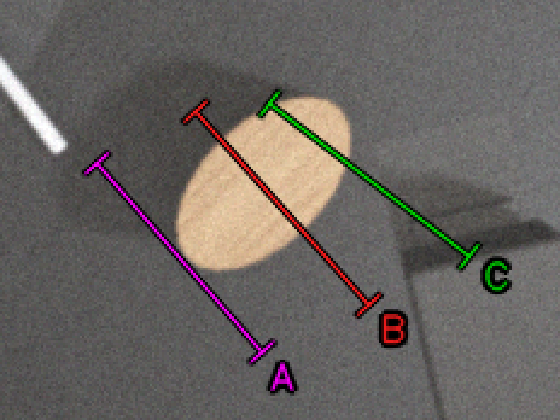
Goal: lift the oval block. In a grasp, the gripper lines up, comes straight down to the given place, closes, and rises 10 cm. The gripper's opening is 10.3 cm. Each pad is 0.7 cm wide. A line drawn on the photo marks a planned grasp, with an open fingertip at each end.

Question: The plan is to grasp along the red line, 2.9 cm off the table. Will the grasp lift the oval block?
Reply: Yes.
